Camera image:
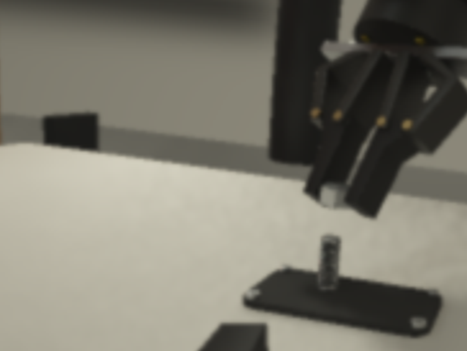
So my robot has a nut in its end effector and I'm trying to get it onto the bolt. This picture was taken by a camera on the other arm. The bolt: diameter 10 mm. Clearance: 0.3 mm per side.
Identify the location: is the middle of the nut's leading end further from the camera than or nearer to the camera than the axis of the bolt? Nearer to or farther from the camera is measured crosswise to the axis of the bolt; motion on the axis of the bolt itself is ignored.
further
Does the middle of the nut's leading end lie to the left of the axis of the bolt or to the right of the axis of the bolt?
right
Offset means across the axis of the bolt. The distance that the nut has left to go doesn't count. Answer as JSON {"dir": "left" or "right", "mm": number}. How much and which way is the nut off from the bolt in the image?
{"dir": "right", "mm": 2}
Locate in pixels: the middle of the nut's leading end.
(338, 204)
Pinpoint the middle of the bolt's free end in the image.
(331, 237)
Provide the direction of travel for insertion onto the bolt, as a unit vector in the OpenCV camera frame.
[-0.09, 0.97, 0.21]
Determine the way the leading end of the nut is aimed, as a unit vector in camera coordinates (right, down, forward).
[-0.15, 0.96, 0.25]
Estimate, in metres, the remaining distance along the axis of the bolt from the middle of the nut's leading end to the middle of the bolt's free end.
0.013 m
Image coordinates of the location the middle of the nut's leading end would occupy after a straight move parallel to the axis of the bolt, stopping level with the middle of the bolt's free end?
(336, 230)
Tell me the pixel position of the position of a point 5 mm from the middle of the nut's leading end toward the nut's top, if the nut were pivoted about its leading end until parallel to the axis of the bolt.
(339, 194)
